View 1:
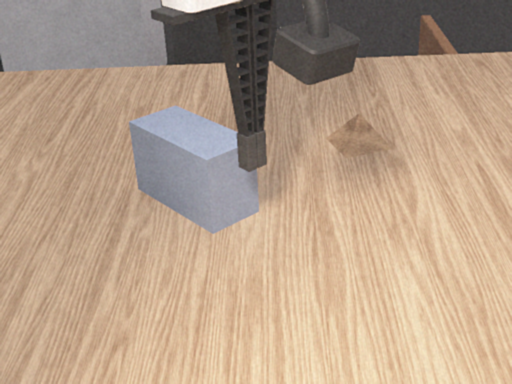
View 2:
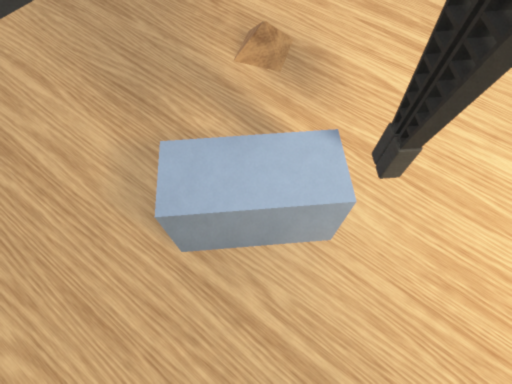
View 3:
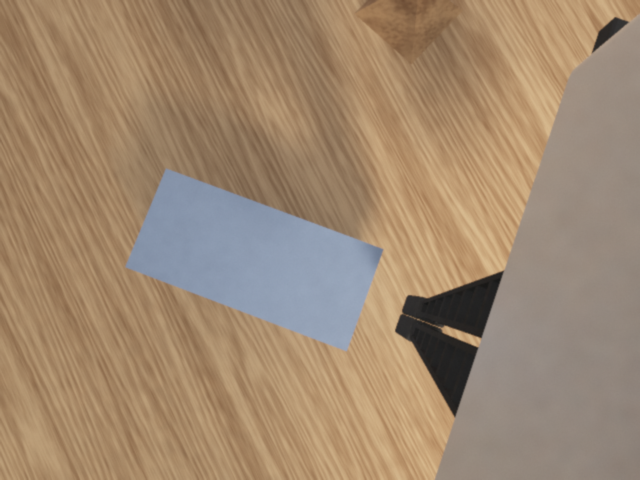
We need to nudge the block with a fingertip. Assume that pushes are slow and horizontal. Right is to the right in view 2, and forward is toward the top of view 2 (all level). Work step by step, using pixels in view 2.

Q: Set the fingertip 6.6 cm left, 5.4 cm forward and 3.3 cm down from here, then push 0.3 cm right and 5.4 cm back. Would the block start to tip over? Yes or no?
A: Center of mass: [253, 195]
Path: [269, 128] to [274, 190]
The push is 2.7 cm up, and the edge of the base is 2.7 cm past the center of mass.
Tipping takes table friction over about 1.0, and most tables have less.
Answer: No
